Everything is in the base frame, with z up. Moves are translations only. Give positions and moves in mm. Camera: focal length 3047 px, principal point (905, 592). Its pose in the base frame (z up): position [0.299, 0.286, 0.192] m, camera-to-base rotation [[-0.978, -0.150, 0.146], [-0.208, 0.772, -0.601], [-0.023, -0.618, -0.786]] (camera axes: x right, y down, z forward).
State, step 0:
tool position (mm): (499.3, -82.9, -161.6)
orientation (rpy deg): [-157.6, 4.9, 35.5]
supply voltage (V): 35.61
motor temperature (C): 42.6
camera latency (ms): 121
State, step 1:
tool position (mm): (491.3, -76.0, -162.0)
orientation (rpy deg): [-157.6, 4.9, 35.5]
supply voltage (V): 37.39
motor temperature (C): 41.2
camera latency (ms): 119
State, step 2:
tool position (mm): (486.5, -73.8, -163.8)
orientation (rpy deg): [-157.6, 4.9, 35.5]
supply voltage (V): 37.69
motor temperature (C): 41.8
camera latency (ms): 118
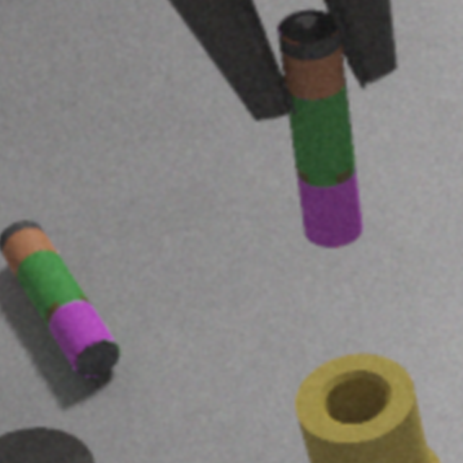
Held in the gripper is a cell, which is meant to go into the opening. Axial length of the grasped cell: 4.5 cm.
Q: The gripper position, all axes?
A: (486.5, -73.8, -163.8)

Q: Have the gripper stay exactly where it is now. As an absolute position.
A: (486.5, -73.8, -163.8)

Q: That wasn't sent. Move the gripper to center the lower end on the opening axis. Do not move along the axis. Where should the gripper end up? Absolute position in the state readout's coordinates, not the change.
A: (489.9, -72.8, -163.8)
